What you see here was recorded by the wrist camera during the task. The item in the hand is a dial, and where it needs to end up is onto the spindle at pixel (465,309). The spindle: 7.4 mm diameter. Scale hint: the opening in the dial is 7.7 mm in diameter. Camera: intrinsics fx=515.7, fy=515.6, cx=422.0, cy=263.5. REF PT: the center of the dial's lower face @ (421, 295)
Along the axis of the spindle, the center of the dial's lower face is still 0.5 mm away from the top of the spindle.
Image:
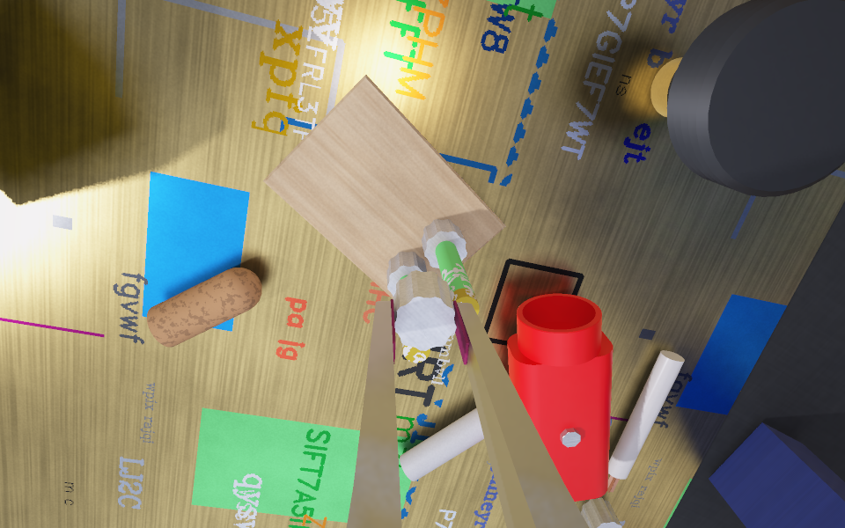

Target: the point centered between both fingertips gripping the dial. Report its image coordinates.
(422, 309)
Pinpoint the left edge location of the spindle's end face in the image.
(451, 312)
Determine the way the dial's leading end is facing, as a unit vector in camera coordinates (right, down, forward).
[-0.05, -0.41, 0.91]
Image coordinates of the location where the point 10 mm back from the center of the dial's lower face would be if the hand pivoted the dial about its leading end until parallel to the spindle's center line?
(424, 313)
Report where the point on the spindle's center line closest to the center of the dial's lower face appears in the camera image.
(465, 310)
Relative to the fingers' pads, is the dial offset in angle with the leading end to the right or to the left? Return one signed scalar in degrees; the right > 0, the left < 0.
1
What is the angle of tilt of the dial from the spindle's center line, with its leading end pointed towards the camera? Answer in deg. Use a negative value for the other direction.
2
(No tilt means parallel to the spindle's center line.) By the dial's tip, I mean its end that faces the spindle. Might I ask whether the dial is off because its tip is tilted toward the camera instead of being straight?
Yes
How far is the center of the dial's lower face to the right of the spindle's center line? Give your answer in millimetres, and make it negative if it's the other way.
-10.1
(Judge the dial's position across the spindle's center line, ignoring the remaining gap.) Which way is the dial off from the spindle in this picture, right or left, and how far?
Left, 10.1 mm
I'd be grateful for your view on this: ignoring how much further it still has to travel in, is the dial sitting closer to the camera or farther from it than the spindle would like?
closer
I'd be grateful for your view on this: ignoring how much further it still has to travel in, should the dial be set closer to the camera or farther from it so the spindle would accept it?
farther
